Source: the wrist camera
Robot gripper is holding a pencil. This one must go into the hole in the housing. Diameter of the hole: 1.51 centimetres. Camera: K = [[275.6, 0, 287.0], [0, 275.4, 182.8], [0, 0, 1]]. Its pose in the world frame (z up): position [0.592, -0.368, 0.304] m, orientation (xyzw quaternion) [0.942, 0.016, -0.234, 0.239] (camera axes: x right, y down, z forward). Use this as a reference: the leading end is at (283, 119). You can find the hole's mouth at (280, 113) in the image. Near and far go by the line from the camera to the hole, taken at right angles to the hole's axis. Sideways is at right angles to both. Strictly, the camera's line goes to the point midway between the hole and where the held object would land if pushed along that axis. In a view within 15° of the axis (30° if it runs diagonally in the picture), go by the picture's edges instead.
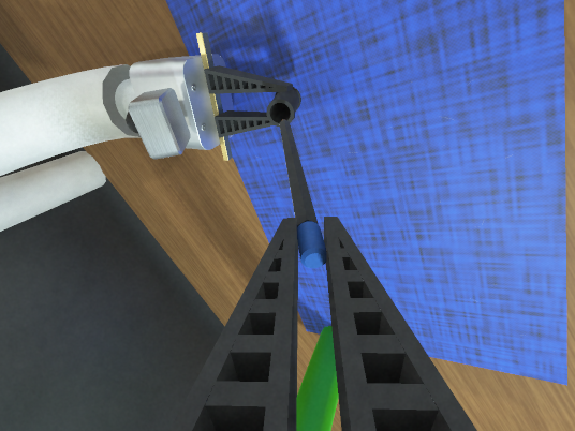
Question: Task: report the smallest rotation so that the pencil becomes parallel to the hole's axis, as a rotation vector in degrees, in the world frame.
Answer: [-1, -11, 0]

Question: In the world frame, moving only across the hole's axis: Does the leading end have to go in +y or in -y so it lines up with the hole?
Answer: +y

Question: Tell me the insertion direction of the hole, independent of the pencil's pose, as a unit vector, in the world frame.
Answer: [-0.33, 0.02, -0.94]

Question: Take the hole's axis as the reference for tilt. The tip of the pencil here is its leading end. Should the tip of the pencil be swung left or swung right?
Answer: It should be swung right.

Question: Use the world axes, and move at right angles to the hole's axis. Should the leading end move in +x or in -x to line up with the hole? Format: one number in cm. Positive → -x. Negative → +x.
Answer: 0.29
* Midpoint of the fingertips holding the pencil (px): (310, 232)
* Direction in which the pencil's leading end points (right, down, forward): [-0.08, -0.48, 0.87]
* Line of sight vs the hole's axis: 17 degrees
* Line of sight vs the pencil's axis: 16 degrees

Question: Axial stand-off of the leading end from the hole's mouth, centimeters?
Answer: Unclear from this far: about 0.00 to 1.10 cm. A closer look would settle it.
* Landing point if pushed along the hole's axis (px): (284, 116)
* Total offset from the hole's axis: 0.39 cm
